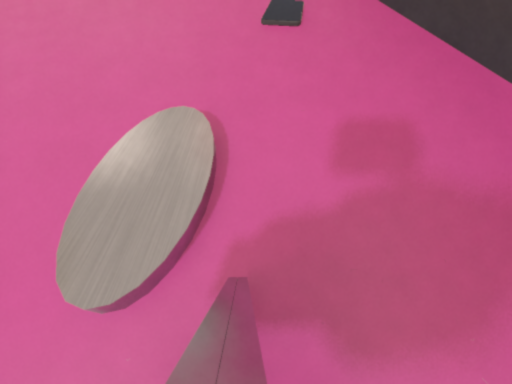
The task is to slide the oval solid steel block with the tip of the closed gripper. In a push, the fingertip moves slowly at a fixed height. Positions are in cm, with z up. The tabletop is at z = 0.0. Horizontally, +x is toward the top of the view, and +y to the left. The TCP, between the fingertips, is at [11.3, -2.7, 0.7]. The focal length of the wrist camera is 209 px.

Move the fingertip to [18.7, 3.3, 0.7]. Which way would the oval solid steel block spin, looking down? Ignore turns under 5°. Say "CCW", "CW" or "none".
none

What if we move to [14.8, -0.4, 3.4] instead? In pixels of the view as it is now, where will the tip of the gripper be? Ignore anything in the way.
[194, 206]
